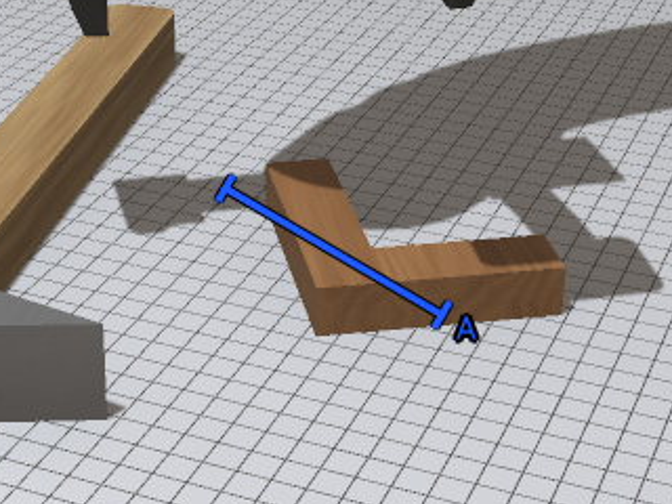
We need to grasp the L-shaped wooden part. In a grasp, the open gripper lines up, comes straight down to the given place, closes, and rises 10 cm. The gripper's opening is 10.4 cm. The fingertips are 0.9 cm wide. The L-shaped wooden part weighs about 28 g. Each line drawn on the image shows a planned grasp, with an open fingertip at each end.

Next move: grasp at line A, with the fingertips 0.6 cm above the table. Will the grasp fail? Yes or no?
Yes
